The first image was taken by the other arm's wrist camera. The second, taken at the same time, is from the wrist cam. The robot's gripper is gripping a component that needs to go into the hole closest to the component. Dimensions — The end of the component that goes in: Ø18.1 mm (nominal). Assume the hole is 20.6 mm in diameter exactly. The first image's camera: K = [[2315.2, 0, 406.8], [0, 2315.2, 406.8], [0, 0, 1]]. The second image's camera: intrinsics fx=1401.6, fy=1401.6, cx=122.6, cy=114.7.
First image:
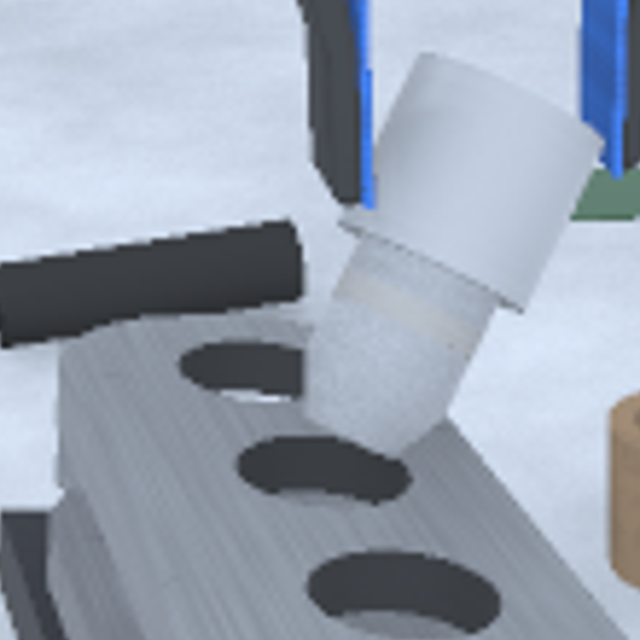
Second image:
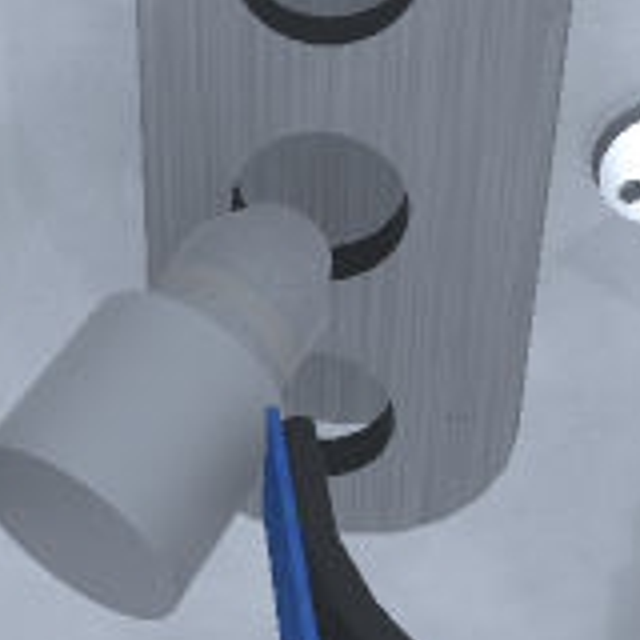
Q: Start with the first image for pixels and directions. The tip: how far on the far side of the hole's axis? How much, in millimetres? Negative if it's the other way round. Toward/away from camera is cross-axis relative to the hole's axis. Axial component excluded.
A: +3
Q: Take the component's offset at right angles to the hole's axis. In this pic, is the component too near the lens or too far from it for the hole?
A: Too far
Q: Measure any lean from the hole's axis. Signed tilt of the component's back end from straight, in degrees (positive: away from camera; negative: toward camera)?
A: +22°
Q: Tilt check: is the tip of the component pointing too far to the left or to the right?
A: left
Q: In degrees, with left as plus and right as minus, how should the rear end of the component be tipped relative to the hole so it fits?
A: +20°
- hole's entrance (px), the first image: [323, 470]
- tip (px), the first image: [348, 438]
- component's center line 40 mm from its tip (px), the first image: [496, 131]
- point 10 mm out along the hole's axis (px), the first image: [332, 390]
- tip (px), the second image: [288, 238]
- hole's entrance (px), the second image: [319, 208]
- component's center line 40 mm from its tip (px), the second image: [93, 503]
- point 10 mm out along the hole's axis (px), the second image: [316, 258]
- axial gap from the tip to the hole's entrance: 3 mm
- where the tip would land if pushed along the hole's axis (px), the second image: [289, 225]
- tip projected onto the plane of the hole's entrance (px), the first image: [346, 461]
